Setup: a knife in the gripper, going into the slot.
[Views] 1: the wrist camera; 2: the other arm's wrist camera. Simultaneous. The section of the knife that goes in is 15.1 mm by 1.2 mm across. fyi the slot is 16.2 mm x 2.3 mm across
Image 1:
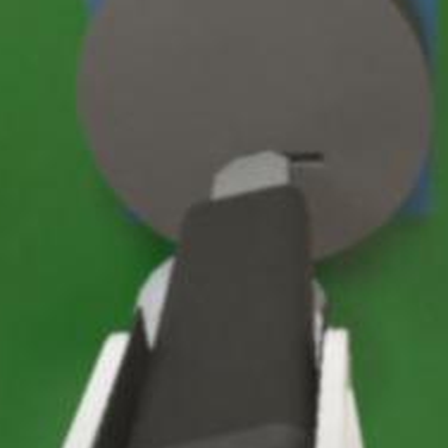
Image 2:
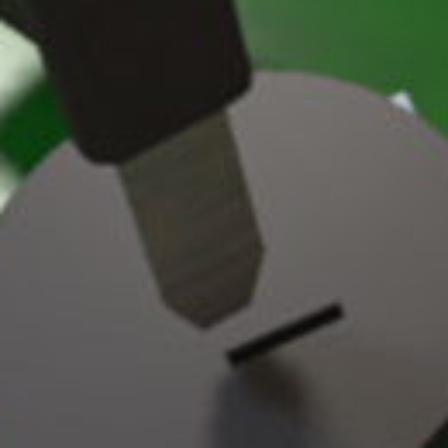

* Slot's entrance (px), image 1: (285, 159)
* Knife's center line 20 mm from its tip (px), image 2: (193, 210)
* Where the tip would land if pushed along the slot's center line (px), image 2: (233, 336)
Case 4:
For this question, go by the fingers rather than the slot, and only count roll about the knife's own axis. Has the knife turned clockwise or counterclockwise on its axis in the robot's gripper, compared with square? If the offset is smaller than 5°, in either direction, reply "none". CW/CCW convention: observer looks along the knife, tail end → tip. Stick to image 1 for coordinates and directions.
Counterclockwise
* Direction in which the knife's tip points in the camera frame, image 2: [0.20, 0.58, 0.79]
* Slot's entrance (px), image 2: (284, 334)
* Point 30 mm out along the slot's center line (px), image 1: (275, 230)
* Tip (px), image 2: (226, 317)
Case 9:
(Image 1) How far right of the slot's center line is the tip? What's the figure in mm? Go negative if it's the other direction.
-6.8
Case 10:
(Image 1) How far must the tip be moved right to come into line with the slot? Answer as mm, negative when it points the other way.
6.8
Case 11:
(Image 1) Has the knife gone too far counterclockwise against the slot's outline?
Yes
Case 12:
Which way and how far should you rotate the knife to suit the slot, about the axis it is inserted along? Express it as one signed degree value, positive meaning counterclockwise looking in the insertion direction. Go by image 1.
-10.8°
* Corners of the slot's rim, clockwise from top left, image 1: (247, 155), (322, 154), (322, 163), (248, 165)
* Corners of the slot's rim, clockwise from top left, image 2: (226, 353), (337, 303), (343, 316), (232, 366)
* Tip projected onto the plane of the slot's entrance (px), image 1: (255, 146)
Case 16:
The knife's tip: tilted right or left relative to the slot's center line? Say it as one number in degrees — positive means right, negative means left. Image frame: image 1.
-2.1
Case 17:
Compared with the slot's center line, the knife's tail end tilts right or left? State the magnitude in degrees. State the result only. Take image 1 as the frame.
2.1° right
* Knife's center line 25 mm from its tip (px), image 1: (249, 197)
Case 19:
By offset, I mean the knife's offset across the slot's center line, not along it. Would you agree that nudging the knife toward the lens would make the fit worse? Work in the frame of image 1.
Yes
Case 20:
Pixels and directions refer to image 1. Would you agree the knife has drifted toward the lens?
Yes
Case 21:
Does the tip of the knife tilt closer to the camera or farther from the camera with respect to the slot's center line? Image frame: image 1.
Farther
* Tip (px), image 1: (253, 156)
